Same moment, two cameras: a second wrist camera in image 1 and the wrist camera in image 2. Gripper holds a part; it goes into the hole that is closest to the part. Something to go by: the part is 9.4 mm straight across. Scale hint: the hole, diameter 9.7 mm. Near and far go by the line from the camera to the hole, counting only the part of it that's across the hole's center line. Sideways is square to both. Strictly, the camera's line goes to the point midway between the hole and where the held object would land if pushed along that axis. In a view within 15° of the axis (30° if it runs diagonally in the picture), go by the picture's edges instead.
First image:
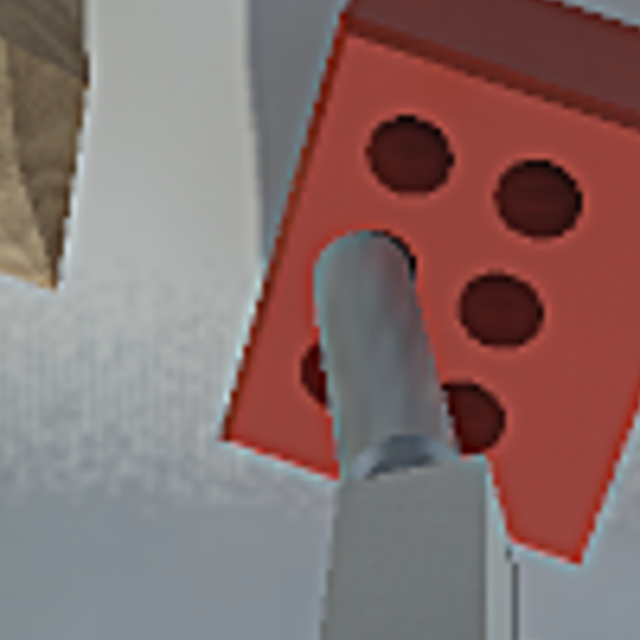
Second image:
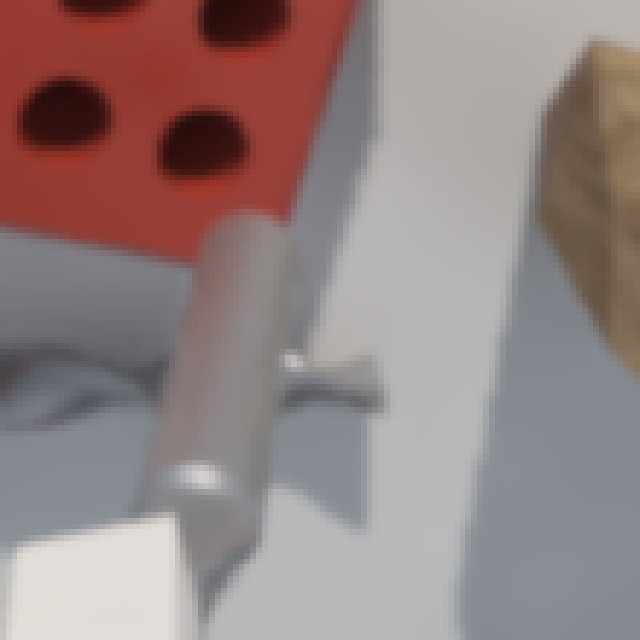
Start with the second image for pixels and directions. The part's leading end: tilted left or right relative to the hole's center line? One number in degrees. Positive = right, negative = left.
18.5
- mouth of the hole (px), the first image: (409, 156)
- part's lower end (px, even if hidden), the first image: (360, 273)
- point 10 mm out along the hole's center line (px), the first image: (390, 201)
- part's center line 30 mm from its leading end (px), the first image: (395, 442)
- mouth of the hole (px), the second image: (203, 152)
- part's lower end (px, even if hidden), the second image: (252, 254)
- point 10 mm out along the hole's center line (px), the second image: (221, 191)
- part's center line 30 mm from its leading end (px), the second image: (208, 462)
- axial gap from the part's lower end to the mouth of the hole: 24 mm
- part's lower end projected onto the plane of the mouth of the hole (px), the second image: (203, 153)
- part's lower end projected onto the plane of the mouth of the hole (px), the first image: (409, 155)
